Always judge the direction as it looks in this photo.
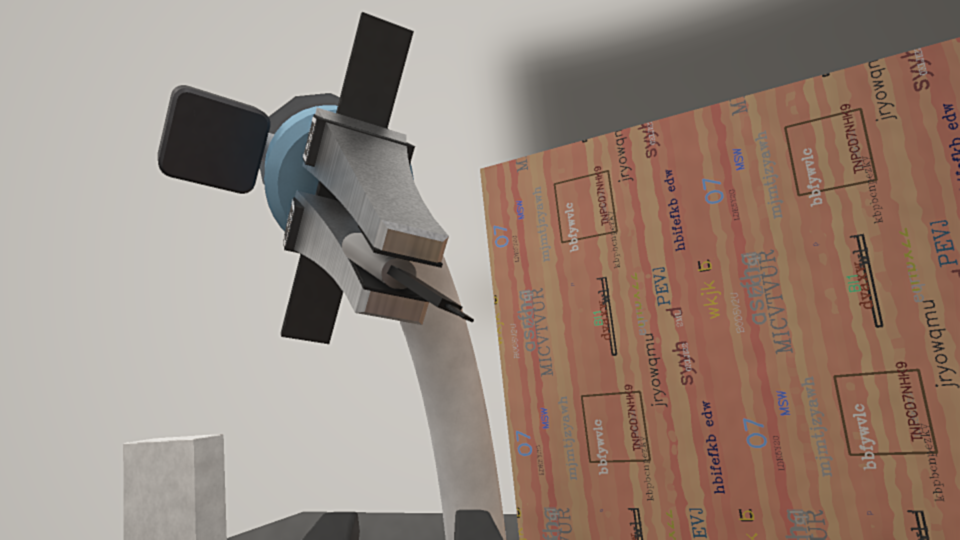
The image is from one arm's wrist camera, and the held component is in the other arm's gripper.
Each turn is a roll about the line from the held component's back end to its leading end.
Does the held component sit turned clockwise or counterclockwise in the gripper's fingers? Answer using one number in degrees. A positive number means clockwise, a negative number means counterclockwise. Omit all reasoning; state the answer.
15

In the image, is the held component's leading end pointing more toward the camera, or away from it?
Toward

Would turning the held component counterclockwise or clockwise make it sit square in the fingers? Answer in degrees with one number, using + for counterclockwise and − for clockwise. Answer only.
15
